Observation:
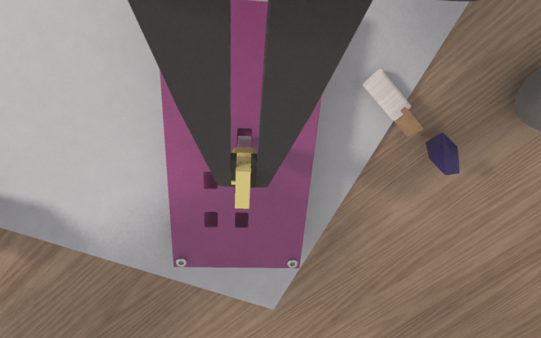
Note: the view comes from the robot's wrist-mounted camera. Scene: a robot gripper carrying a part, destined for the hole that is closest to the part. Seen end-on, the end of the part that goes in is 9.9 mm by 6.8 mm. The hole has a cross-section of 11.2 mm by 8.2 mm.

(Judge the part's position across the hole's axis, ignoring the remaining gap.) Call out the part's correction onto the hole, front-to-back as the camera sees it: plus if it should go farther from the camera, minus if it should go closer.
-2.9 mm

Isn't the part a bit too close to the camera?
No
